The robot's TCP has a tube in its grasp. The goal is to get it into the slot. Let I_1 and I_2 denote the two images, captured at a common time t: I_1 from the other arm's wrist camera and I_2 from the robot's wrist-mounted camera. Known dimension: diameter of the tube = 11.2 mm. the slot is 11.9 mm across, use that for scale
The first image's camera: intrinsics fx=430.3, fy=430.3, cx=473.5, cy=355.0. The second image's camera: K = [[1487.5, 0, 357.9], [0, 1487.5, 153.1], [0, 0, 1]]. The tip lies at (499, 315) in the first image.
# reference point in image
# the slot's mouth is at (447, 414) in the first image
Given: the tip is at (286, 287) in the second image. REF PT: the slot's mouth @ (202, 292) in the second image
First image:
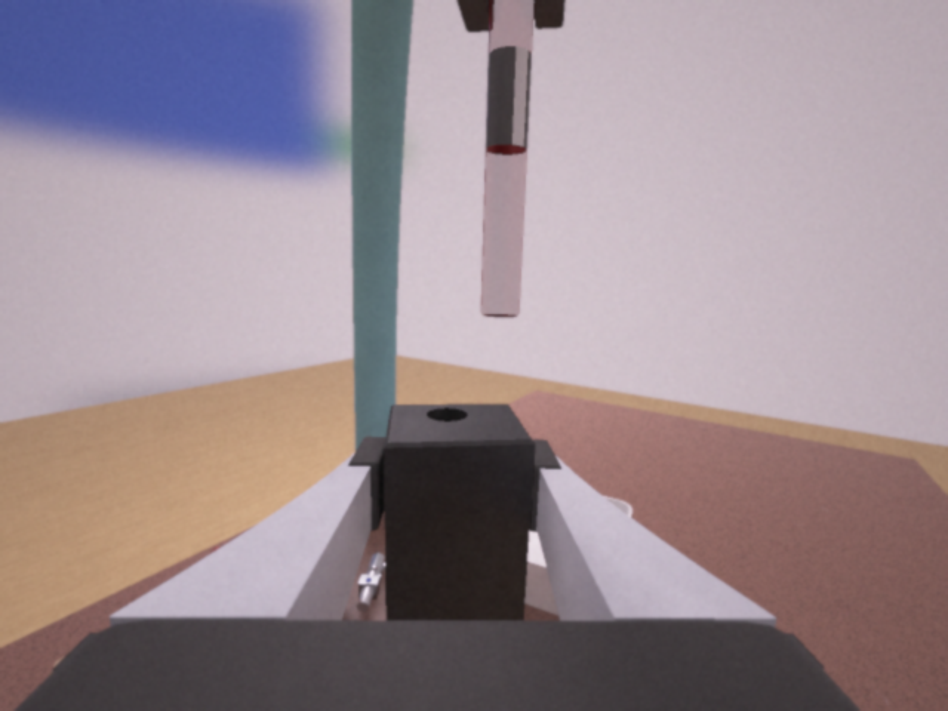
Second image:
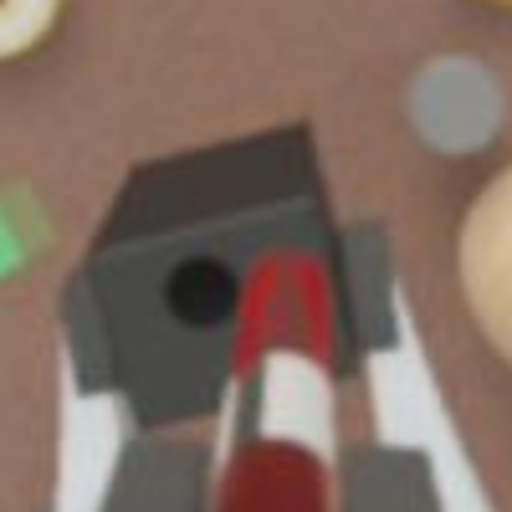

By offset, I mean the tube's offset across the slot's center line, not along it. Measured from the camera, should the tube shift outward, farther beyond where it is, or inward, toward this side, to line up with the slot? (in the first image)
Inward
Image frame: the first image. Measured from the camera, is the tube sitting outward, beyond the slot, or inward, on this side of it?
Outward
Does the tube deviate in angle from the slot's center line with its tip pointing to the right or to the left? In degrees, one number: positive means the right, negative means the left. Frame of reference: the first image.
0
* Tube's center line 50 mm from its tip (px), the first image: (507, 126)
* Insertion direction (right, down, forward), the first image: [-0.03, 0.98, 0.20]
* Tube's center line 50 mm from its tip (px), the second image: (278, 425)
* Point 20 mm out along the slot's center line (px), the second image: (193, 333)
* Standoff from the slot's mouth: 27.8 mm
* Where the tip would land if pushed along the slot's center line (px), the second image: (287, 236)
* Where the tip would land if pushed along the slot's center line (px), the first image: (495, 407)
